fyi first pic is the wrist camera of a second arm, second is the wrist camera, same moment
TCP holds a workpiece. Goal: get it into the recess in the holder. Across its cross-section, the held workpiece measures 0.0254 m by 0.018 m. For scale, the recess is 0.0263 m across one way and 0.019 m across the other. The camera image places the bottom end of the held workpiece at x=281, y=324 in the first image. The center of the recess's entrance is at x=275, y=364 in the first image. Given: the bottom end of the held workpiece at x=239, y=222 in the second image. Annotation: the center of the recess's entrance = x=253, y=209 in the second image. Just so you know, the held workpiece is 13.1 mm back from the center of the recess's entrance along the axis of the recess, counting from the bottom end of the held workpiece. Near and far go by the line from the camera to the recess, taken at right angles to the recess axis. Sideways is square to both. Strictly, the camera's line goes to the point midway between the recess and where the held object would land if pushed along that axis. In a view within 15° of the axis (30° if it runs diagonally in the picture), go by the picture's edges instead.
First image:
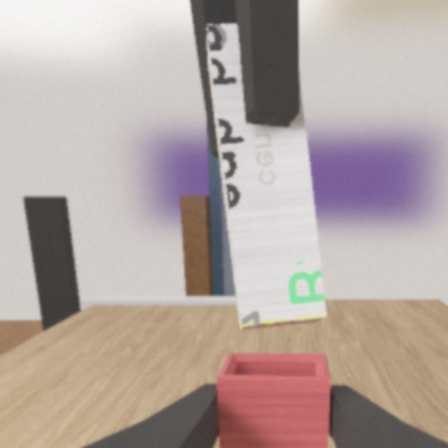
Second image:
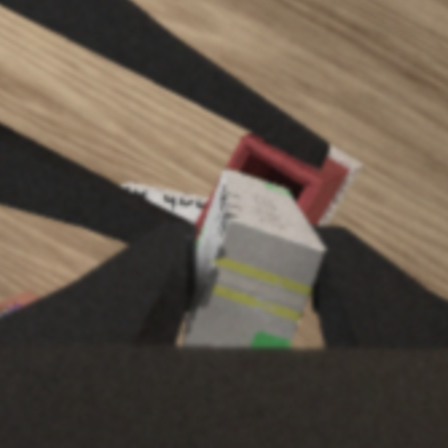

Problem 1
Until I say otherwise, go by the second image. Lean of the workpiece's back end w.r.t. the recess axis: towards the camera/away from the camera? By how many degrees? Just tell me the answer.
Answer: towards, 15 degrees

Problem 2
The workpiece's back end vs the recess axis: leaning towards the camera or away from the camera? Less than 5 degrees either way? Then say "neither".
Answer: towards

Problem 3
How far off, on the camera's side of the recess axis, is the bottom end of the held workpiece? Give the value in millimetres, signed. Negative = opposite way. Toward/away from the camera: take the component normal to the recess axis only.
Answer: -1.2

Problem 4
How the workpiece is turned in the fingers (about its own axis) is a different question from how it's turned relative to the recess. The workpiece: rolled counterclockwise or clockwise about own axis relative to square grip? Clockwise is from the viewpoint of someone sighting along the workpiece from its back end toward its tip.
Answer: clockwise

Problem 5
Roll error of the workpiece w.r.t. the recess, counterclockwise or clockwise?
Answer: counterclockwise

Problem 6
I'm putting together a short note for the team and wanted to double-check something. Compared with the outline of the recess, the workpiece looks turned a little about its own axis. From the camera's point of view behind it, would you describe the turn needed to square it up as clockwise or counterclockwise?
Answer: Clockwise

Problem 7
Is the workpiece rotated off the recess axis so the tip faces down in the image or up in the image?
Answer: up

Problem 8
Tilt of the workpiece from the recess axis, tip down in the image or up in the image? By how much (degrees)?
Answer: up, 9 degrees

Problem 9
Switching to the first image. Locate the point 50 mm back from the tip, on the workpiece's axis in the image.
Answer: x=262, y=163

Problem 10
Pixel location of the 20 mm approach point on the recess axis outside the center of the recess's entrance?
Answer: x=275, y=302

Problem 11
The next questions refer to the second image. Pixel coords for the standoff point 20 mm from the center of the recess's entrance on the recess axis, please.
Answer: x=233, y=218

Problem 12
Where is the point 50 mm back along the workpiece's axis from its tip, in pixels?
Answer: x=246, y=258

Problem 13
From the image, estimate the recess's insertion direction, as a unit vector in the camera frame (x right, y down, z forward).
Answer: [0.25, -0.17, 0.95]

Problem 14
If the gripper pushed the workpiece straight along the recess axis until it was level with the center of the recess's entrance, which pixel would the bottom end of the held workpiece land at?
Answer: x=252, y=216

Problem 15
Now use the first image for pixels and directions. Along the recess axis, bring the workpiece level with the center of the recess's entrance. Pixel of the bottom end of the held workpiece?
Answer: x=281, y=363
